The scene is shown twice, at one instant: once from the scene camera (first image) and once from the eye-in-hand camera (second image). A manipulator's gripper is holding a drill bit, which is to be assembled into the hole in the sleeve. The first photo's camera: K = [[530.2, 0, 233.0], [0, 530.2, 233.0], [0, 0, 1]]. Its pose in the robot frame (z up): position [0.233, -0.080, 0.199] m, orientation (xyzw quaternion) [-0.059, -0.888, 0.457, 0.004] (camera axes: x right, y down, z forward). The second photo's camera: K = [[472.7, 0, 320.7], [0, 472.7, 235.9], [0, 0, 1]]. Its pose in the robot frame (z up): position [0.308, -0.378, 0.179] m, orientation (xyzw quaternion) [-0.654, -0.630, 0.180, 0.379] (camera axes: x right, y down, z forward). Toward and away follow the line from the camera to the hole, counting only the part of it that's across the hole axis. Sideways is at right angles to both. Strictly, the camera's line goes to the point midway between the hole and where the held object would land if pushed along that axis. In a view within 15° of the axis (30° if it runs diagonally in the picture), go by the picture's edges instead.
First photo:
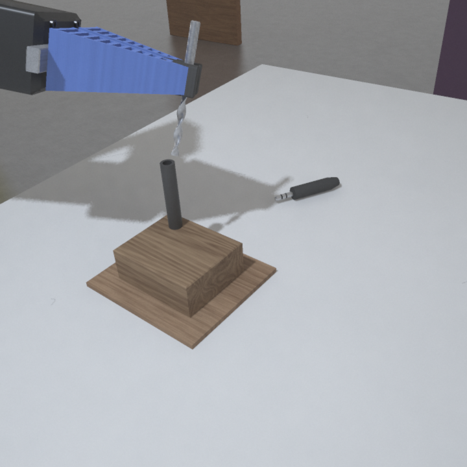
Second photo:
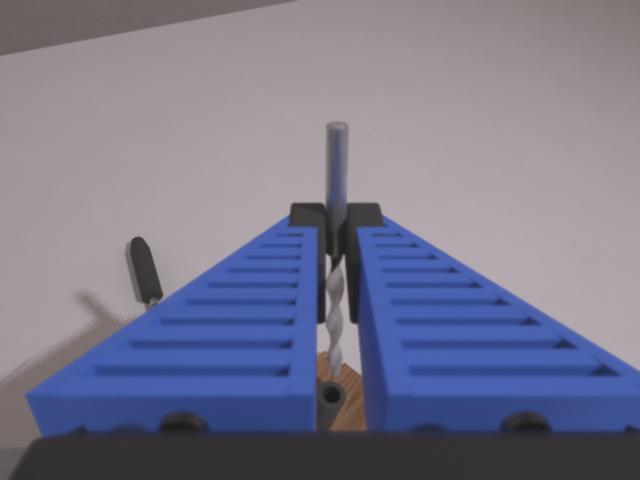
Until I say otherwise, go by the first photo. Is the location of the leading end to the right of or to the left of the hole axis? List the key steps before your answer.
Leading end at [174, 155], hole at [167, 162]
Gap along the axis ≈ 4.1 mm
Pushed straight in, it lands at [175, 162]
Its miss has a component of 8.4 px right
Scale that way ≈ 1.86 px/mm
Offset = 8.4 / 1.86 = 4.5 mm
Answer: Right
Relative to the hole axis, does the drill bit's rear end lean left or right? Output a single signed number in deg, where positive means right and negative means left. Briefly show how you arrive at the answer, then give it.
Leading end at [174, 155]
50 mm back along its center line: [189, 59]
If it were straight, that would be at [163, 61]
The difference has a component of 27.5 px right
At about 2.05 px/mm, that's 27.5 / 2.05 = 13.4 mm
Its rear end leans asin(13.4 / 50) = 16° that way, so its leading end points left
Answer: +16
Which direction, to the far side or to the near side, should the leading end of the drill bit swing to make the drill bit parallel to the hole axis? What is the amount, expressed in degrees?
Far side, 11°
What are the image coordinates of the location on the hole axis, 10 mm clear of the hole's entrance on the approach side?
[164, 145]
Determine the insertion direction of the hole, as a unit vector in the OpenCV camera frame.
[0.05, 0.81, 0.58]
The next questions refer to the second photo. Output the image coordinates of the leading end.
[333, 371]
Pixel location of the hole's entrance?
[331, 394]
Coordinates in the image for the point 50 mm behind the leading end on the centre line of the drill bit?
[336, 204]
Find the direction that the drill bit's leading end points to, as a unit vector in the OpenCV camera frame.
[0.00, 0.88, 0.48]
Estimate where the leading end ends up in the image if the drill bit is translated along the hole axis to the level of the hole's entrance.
[329, 379]
